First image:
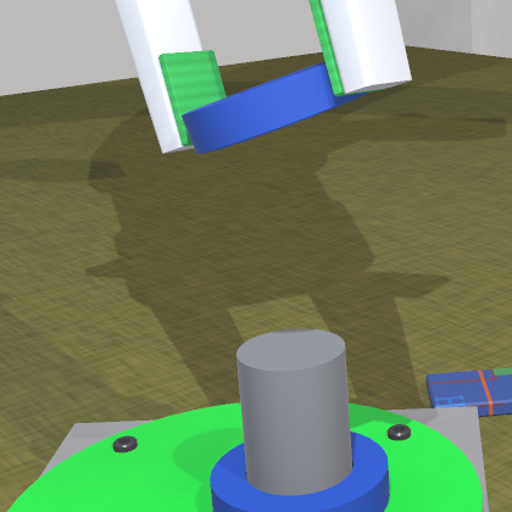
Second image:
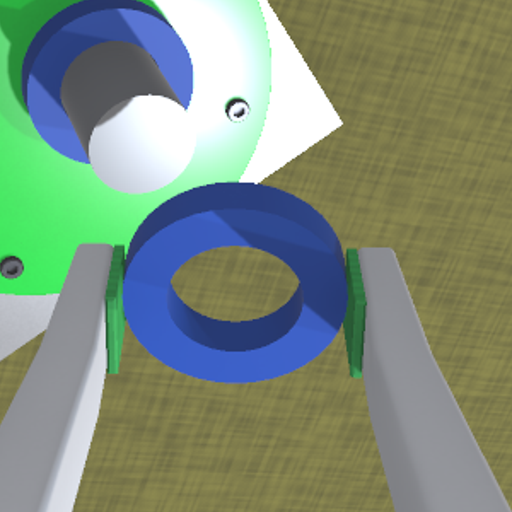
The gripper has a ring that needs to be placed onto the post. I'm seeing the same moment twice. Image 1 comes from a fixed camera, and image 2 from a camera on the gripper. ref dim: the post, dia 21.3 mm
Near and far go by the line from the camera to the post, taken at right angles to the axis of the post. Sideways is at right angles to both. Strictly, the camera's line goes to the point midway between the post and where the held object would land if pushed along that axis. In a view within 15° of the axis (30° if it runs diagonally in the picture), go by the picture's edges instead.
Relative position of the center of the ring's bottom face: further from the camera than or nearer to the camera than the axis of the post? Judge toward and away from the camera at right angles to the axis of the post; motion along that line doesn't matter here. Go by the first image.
Nearer
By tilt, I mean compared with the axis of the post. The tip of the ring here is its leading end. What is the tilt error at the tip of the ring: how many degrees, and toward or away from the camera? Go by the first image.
7.6° toward the camera
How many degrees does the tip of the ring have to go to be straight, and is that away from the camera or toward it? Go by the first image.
7.6°, away from the camera
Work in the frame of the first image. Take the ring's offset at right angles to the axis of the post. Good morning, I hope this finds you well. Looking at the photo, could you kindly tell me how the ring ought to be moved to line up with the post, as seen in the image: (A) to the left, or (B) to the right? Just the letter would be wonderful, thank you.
A
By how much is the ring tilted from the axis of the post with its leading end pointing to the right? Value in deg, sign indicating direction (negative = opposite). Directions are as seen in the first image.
17.1
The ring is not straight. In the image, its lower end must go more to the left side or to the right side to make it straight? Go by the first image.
left
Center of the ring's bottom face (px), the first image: (289, 119)
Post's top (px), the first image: (291, 348)
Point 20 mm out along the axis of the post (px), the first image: (284, 252)
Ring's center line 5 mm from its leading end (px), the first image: (279, 94)
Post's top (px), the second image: (142, 145)
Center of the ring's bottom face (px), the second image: (234, 270)
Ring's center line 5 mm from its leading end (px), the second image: (234, 290)
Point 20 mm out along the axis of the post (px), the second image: (170, 195)
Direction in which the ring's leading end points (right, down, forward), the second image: [0.02, -0.57, 0.82]
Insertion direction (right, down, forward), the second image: [-0.29, -0.48, 0.83]
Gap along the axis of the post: 46.3 mm
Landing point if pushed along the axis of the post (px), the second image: (161, 143)
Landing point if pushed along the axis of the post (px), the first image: (305, 352)
